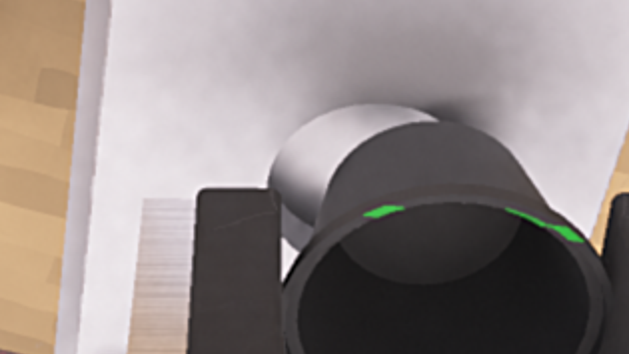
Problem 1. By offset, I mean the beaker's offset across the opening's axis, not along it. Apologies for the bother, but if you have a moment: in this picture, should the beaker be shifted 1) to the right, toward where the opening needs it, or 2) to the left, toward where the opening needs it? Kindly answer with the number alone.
2

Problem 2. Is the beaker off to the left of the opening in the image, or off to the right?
It's off to the right.

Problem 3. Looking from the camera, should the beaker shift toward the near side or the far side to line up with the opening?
Far side
